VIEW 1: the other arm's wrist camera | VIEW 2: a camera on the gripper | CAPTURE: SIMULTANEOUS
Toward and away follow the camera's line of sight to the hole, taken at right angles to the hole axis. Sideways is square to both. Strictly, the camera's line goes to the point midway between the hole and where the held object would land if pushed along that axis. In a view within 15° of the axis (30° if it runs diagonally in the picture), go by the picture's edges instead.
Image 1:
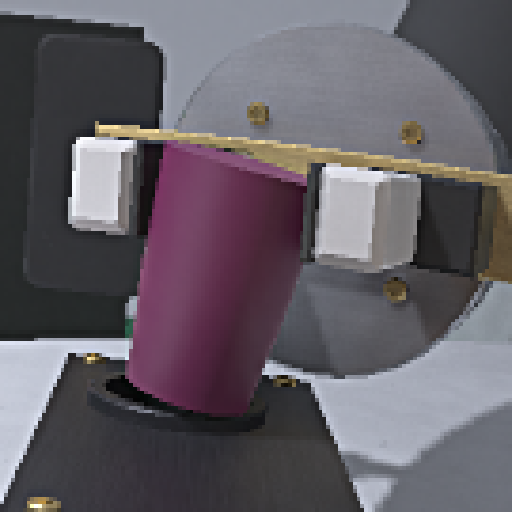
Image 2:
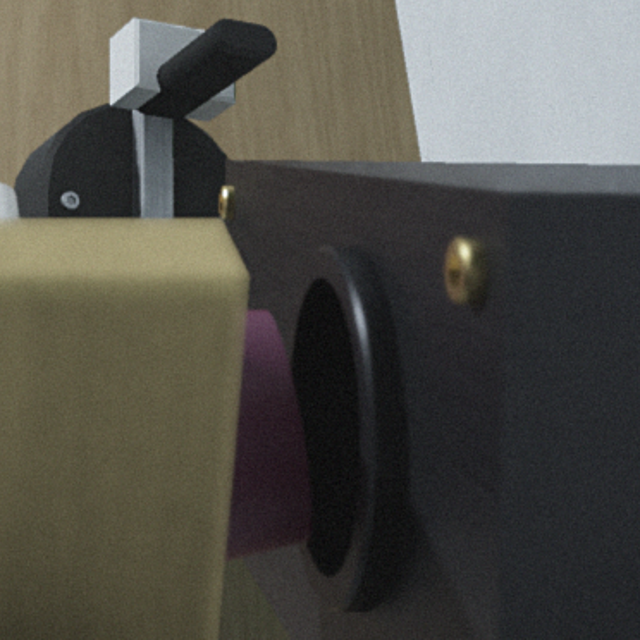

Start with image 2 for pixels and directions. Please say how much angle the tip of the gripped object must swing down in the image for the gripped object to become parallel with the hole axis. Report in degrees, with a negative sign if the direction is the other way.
9

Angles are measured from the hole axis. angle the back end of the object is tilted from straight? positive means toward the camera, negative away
-4°

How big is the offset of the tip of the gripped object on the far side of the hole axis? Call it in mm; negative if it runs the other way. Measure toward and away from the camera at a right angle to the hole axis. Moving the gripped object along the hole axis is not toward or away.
6.2

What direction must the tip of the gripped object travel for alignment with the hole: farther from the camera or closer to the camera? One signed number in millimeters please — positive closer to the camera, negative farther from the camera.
6.2
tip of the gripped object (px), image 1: (186, 390)
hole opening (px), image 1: (178, 392)
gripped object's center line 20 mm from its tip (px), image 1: (218, 274)
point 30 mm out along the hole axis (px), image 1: (195, 216)
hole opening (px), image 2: (321, 425)
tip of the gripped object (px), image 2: (284, 424)
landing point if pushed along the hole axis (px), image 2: (305, 424)
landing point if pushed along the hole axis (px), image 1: (185, 401)
